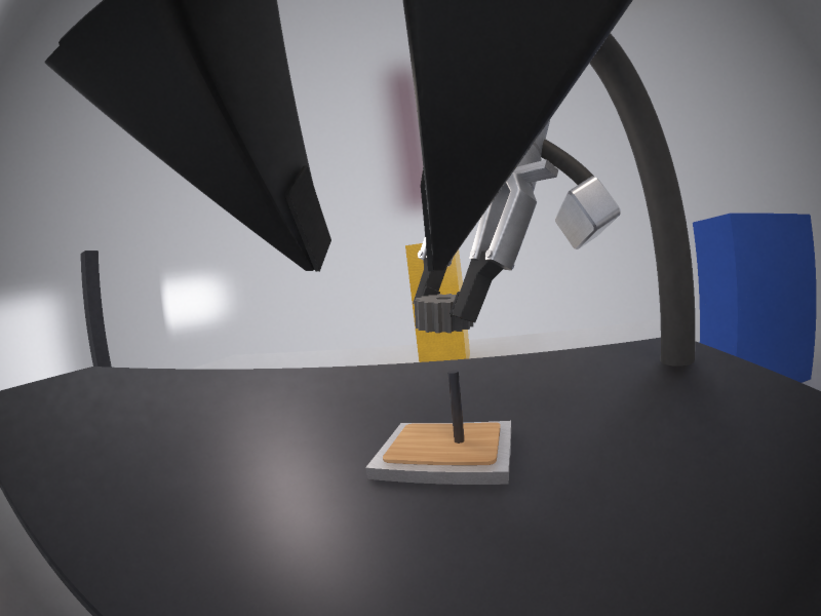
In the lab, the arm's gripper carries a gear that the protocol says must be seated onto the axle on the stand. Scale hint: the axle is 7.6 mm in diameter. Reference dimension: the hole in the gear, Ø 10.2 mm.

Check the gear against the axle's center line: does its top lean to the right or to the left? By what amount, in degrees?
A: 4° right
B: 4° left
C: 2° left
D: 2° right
A
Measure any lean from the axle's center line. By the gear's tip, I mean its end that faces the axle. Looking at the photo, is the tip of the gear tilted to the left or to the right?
To the left.
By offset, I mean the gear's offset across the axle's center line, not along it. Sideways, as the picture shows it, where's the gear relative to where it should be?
Too far left
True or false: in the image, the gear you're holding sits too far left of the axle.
True
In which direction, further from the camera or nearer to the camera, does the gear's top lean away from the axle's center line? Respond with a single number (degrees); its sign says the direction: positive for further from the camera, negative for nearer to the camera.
-6
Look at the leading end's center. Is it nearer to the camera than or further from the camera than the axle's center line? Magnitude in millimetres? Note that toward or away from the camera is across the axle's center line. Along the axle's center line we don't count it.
Hard to tell from this view: somewhere between 11 mm nearer and 1 mm further. I'd look again from closer, or from another side.
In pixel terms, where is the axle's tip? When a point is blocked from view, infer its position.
(453, 371)
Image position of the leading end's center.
(444, 326)
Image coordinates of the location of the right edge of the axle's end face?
(458, 371)
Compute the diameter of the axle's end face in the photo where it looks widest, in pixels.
11 px
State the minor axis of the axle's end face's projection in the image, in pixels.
3 px
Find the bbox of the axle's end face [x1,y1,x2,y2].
[447, 370, 458, 373]
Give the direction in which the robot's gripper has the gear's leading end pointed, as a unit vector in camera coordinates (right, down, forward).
[0.05, 0.98, 0.18]
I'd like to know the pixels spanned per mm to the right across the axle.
1.4
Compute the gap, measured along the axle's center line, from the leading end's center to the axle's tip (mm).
33 mm
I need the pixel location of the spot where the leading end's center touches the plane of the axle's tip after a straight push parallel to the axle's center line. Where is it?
(449, 373)
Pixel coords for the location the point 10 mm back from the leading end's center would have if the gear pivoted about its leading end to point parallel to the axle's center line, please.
(443, 311)
